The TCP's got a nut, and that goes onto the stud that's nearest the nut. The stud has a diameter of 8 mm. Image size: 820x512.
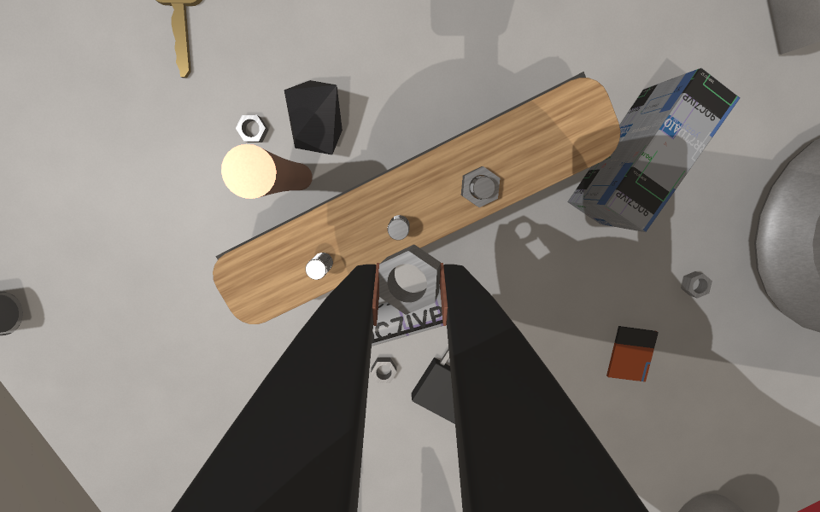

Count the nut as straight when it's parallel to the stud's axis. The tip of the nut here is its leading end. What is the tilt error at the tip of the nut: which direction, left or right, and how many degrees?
Right, 10.9°
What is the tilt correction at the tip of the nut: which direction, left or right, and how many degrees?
Left, 10.9°
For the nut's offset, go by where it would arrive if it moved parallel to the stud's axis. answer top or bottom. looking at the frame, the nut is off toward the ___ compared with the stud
bottom
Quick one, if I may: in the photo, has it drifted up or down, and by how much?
Down, 3.3 mm
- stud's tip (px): (398, 229)
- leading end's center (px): (412, 274)
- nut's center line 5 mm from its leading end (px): (408, 281)
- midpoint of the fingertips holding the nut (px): (410, 271)
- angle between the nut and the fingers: 25.5°
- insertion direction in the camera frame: [0.01, -0.20, 0.98]
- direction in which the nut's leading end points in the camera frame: [0.20, -0.24, 0.95]
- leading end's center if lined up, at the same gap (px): (389, 261)
